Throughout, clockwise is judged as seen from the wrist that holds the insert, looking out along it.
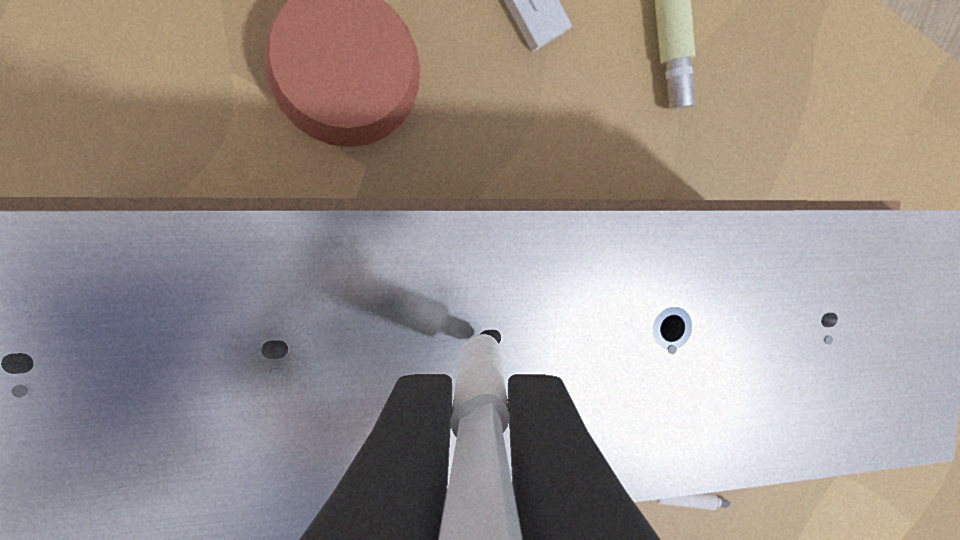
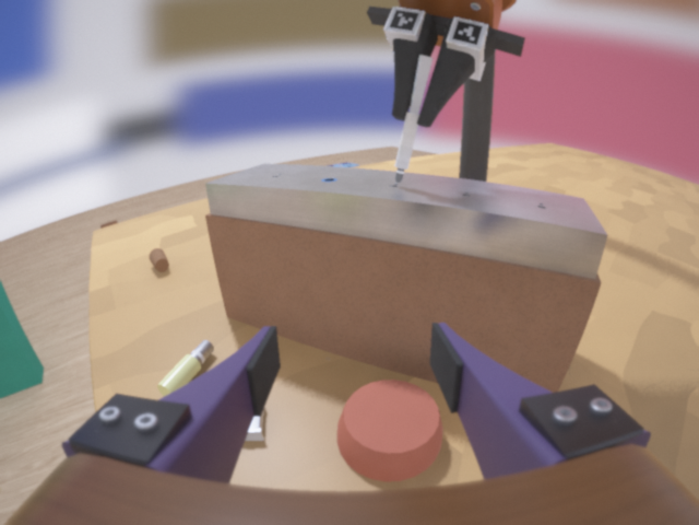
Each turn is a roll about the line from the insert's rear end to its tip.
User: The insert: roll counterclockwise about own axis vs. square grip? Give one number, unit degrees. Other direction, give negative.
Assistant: 30
